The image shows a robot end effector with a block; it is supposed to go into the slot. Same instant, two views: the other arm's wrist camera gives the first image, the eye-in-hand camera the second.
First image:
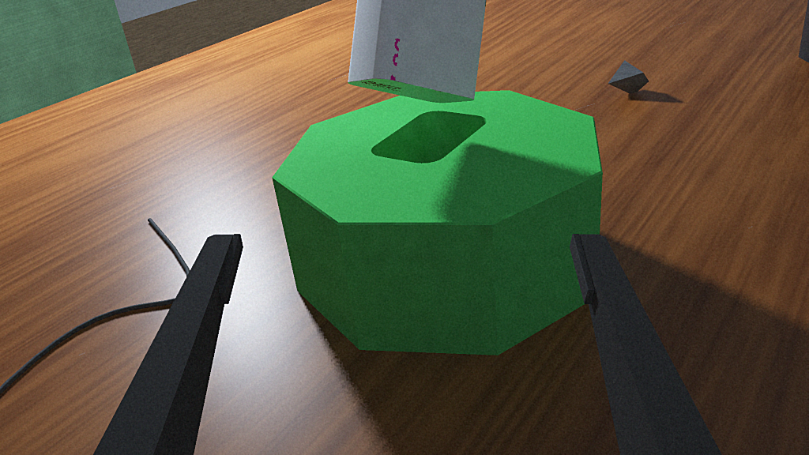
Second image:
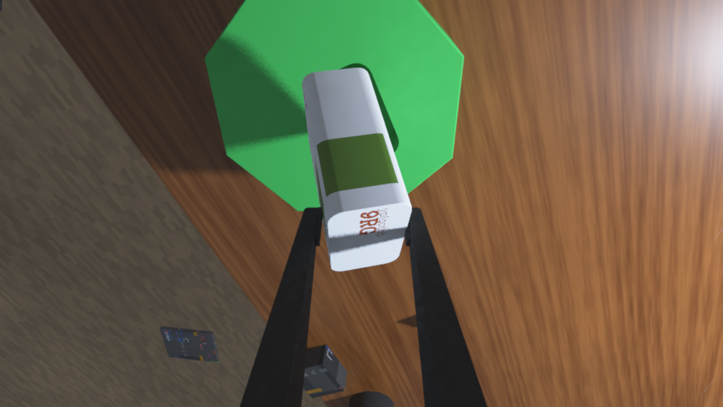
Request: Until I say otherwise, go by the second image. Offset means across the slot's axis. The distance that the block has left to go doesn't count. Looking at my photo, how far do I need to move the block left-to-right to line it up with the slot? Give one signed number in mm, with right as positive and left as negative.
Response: +10.3 mm

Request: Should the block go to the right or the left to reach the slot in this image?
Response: The right

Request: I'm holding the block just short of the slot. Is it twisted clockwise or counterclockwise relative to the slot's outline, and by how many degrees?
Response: Clockwise, 24.1 degrees.

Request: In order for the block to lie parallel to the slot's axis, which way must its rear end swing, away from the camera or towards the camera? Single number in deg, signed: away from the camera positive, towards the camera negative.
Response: -20.4

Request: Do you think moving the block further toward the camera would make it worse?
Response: Yes

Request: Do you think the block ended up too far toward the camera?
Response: Yes

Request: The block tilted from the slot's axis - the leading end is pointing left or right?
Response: left
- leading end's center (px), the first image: [411, 91]
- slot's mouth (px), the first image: [430, 134]
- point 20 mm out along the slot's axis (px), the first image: [426, 92]
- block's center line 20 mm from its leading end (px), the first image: [417, 43]
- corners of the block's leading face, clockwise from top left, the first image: [342, 83], [379, 77], [479, 100], [437, 103]
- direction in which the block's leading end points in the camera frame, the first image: [-0.12, 0.99, 0.05]
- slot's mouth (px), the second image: [355, 118]
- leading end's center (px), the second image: [336, 112]
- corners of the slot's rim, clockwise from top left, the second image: [304, 84], [365, 57], [403, 150], [347, 170]
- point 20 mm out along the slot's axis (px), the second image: [352, 132]
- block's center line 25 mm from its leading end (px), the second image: [346, 151]
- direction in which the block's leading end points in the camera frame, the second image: [-0.20, -0.83, 0.52]
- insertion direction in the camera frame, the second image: [0.07, -0.53, 0.85]
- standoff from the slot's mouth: 25.3 mm
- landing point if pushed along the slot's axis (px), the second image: [342, 96]
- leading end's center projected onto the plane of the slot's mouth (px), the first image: [417, 147]
